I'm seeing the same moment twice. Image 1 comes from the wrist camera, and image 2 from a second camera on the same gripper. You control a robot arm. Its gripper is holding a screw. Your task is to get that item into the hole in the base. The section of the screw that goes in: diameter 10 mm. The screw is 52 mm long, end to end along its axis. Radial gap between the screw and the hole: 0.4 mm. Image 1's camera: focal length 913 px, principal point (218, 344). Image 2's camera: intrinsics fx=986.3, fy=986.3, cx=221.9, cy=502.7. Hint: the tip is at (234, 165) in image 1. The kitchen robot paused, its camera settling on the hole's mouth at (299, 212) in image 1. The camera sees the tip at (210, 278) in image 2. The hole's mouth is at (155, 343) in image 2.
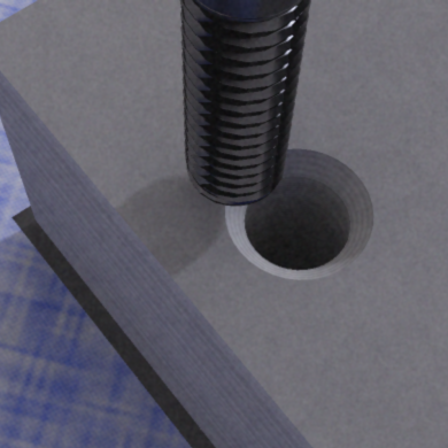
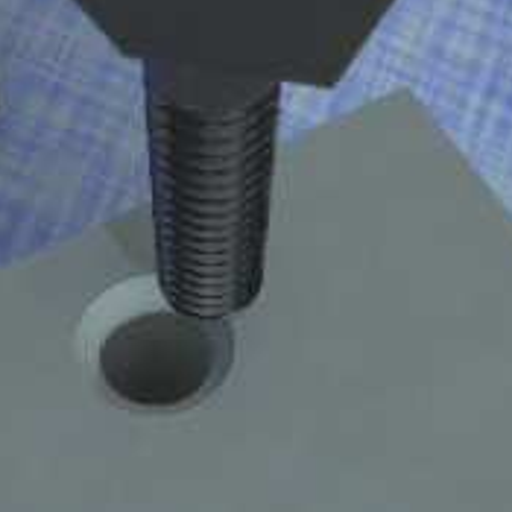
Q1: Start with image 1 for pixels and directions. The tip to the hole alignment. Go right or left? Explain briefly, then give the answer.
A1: Tip at (234, 165), hole at (299, 212)
Gap along the axis ≈ 1.9 mm
Pushed straight in, it lands at (234, 175)
Its miss has a component of 69.5 px left
Scale that way ≈ 9.99 px/mm
Offset = 69.5 / 9.99 = 7.0 mm
So: Right
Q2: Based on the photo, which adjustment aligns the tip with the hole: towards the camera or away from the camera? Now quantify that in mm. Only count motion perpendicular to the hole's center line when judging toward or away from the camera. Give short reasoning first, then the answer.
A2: Image 1: tip at (234, 165), hole at (299, 212)
Image 2: tip at (210, 278), hole at (155, 343)
Let g be the gap along the axis, d the offset away from image 1's camera, and s the offset to the right in image 1
s ≈ -7.0 mm
In image 1 it looks 3.3 mm out along the axis: 0.5 g + 0.86 d + 0.07 s = 3.3
In image 2 it looks 5.5 mm out along the axis: 0.51 g - 0.31 d - 0.8 s = 5.5
Solving: g = 1.8 mm, d = 3.3 mm
So: Towards, 3.3 mm
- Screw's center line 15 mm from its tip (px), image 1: (241, 67)
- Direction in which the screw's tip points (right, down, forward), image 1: [-0.02, 0.36, 0.93]
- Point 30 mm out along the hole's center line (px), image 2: (134, 103)
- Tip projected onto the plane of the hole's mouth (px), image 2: (209, 290)
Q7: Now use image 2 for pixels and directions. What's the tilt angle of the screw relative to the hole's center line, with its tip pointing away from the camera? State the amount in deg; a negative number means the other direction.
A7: 0
